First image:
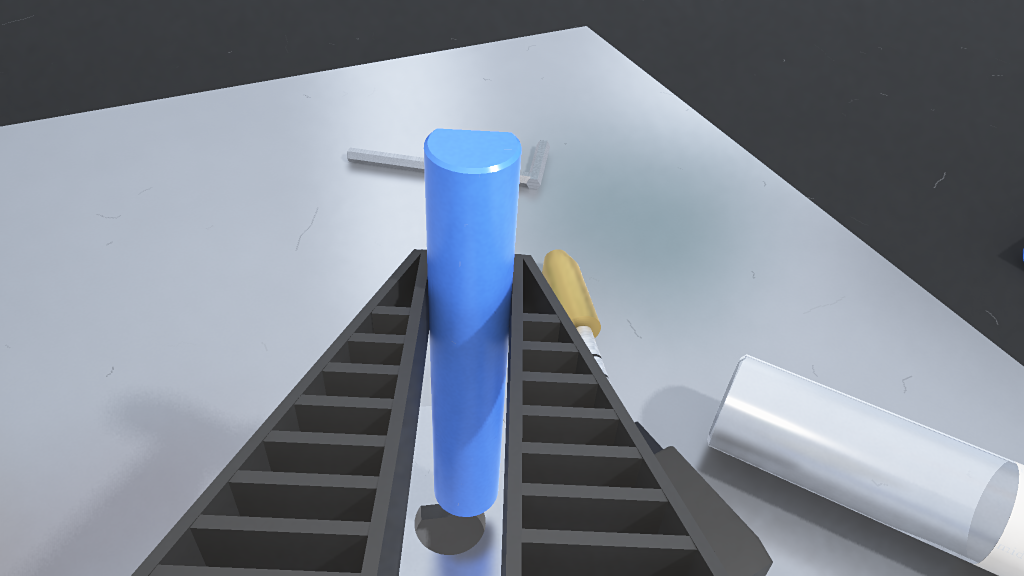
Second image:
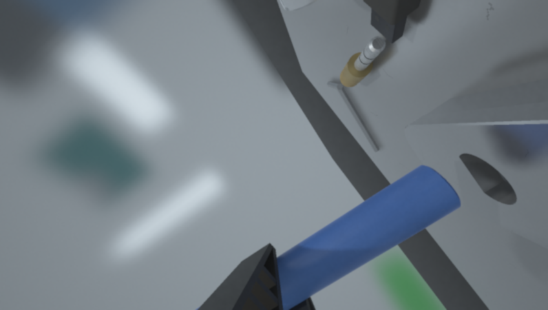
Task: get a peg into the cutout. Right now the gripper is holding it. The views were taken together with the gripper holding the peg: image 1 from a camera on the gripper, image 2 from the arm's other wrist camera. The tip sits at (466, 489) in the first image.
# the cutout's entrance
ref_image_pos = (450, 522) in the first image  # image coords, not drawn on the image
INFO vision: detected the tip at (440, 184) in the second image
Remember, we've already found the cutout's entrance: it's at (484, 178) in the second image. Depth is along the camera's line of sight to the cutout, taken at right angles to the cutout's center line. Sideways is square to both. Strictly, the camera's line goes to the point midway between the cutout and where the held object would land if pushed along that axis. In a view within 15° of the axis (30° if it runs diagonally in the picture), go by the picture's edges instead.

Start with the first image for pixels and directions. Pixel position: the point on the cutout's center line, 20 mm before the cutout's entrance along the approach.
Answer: (450, 469)

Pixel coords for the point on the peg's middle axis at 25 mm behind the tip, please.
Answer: (467, 416)

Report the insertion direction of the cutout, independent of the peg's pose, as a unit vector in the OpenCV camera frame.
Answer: [-0.05, 0.74, 0.67]

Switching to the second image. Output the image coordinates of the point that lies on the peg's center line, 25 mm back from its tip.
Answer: (360, 234)

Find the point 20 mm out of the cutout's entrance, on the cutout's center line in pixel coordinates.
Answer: (415, 220)

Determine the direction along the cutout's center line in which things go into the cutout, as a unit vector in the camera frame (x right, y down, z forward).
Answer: [0.80, -0.57, -0.15]

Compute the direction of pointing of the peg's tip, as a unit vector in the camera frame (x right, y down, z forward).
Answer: [0.80, -0.58, -0.15]

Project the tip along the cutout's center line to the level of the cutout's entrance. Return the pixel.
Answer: (471, 165)

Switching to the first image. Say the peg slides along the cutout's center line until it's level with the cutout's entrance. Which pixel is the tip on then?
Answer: (465, 512)

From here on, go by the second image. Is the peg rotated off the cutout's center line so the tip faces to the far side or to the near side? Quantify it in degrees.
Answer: 0 degrees

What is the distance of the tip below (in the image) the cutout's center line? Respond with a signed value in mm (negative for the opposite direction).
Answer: -4.1

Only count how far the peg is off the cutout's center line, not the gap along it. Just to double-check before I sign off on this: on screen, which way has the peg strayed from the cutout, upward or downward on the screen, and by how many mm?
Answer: Upward, 4.1 mm

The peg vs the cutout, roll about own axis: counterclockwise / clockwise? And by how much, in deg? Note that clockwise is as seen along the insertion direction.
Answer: 10 degrees clockwise

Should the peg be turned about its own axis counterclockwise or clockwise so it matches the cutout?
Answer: counterclockwise
